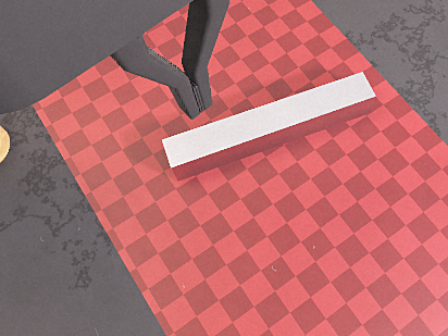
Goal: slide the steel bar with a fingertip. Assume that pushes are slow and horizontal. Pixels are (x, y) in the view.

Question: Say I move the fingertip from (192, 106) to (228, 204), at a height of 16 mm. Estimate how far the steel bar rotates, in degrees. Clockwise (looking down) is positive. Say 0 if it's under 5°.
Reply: -37

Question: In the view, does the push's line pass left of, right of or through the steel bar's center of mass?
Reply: Left of it

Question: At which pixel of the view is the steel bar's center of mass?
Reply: (271, 125)

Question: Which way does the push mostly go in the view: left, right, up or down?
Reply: down
